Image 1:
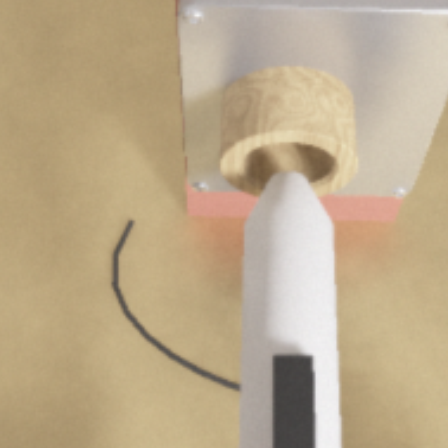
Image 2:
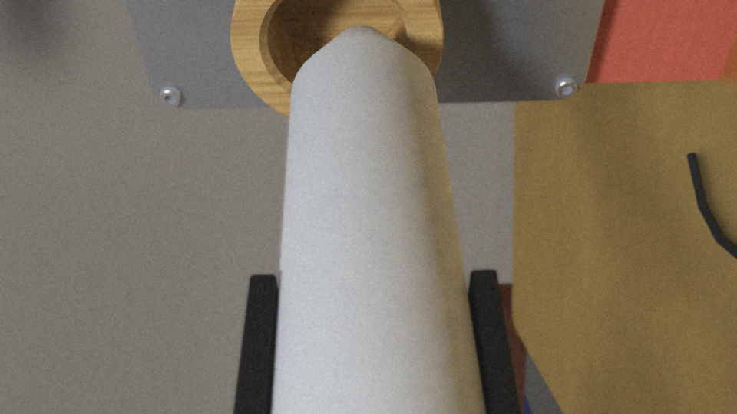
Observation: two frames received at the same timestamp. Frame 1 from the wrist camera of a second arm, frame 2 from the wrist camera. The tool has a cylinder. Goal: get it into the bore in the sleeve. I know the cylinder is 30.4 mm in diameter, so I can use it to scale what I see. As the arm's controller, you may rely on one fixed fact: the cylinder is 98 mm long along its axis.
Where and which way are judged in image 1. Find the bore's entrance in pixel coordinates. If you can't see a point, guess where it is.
(288, 168)

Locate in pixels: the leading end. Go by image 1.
(288, 179)

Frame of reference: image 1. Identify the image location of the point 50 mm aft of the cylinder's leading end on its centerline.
(288, 316)

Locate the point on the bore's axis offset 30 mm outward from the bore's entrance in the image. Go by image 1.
(289, 247)

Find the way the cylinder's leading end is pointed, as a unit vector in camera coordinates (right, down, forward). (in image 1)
[0.02, -0.83, 0.55]

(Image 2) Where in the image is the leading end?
(361, 49)

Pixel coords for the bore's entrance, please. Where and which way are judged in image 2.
(337, 47)

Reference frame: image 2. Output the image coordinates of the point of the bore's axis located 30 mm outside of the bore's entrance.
(335, 133)

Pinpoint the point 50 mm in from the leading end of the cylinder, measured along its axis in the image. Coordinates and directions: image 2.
(368, 210)

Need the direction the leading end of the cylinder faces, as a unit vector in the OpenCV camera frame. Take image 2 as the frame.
[-0.03, -0.73, 0.68]

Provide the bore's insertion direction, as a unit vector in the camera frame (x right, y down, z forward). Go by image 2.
[-0.01, -0.73, 0.68]

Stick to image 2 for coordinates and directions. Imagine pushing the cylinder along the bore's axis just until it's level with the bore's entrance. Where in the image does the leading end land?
(361, 45)

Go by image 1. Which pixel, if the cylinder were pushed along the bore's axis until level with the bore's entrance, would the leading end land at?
(288, 176)

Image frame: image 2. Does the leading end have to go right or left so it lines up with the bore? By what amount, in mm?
Left, 5.4 mm

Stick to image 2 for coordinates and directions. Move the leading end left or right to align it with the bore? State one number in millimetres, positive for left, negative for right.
5.4

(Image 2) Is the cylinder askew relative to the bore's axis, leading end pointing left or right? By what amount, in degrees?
Left, 1 deg

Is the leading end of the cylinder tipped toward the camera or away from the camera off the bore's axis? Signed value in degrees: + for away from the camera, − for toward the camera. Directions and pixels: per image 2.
0

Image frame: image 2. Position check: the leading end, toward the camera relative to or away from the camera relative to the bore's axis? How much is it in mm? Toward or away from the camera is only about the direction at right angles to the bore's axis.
Toward, 0.5 mm

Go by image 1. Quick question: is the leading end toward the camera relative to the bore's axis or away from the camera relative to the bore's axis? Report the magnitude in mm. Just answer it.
Away, 5.4 mm

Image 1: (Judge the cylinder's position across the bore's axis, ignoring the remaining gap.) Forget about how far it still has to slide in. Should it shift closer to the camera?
Yes
